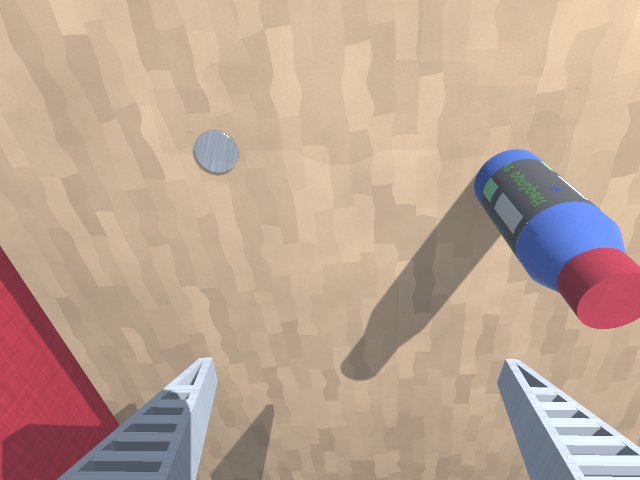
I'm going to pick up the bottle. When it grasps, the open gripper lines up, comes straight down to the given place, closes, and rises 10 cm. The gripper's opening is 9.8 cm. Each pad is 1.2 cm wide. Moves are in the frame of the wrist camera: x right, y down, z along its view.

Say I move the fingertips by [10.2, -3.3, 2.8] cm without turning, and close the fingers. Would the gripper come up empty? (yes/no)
no

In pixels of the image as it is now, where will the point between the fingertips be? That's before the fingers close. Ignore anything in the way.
[596, 269]

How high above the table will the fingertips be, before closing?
8.7 cm

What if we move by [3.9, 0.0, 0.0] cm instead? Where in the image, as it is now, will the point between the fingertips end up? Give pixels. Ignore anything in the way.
[469, 370]

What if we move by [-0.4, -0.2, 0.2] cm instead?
[345, 364]

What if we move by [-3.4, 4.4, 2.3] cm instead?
[266, 462]

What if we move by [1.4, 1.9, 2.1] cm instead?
[386, 400]

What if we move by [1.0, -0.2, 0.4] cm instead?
[385, 359]

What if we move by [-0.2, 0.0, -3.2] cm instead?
[361, 410]

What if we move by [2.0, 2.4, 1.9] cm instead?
[402, 414]

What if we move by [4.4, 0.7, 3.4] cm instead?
[451, 362]
